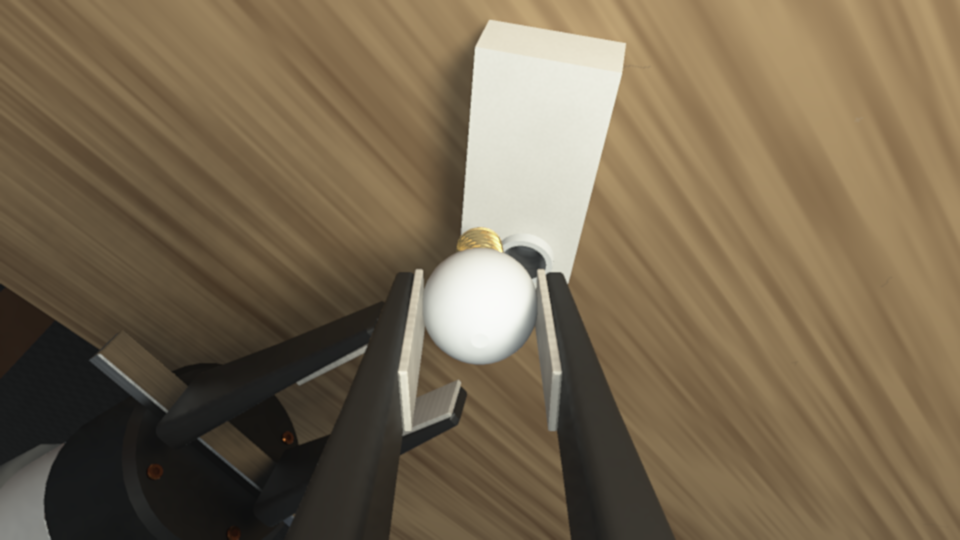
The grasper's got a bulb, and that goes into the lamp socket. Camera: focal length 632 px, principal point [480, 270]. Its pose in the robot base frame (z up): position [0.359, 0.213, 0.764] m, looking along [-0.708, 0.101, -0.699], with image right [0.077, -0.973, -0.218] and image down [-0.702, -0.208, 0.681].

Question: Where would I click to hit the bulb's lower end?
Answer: [480, 246]

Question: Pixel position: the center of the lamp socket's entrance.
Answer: [523, 262]

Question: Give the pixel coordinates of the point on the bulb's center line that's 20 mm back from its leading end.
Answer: [480, 288]

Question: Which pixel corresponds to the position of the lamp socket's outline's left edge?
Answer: [501, 256]

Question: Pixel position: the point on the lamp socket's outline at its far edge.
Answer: [518, 278]

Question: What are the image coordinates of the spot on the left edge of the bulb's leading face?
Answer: [458, 242]

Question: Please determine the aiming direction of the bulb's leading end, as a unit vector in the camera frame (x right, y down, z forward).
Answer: [0.00, -0.51, 0.86]

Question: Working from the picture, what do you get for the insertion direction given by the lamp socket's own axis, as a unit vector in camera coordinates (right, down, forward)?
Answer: [0.22, -0.68, 0.70]

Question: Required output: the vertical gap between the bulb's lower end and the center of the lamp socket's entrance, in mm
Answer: 8 mm

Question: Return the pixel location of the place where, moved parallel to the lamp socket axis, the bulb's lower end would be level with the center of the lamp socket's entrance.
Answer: [486, 226]

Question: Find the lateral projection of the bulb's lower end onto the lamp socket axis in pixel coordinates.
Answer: [518, 283]

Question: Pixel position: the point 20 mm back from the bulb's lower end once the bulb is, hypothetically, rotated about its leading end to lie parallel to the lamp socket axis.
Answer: [461, 302]

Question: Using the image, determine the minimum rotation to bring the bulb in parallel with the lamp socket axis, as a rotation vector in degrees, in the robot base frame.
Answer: [-11, -15, 0]

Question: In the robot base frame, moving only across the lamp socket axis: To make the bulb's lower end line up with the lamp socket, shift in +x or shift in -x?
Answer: -x

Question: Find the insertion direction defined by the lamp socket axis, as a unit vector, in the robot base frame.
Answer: [0.00, 0.00, -1.00]

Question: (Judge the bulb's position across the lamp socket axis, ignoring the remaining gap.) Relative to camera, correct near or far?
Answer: Far

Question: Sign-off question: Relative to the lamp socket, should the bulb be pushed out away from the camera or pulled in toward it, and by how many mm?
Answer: Out away from the camera, 9 mm

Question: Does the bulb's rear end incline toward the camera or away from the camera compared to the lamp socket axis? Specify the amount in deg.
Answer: toward, 16°

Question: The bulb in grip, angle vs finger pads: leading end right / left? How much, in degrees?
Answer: 0°

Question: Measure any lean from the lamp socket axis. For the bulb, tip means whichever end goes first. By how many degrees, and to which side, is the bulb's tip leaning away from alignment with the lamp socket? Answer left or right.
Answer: 10 degrees, left

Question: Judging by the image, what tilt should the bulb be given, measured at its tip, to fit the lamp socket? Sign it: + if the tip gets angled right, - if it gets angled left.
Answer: 10°
